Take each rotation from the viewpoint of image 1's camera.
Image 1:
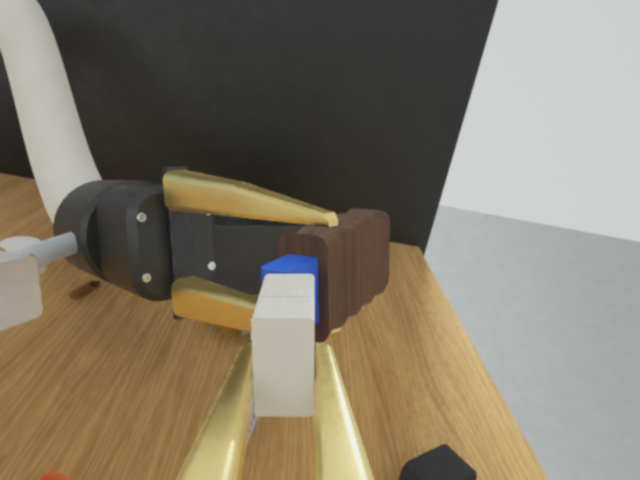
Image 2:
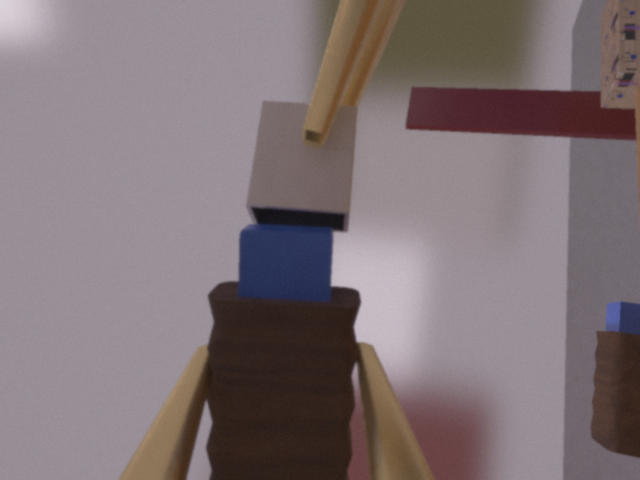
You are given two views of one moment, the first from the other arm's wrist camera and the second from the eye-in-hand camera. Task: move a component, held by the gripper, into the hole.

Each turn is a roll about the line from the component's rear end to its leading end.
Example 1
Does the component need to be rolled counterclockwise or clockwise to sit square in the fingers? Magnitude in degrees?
3° counterclockwise

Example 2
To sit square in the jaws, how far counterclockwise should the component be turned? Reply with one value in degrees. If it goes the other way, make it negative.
3
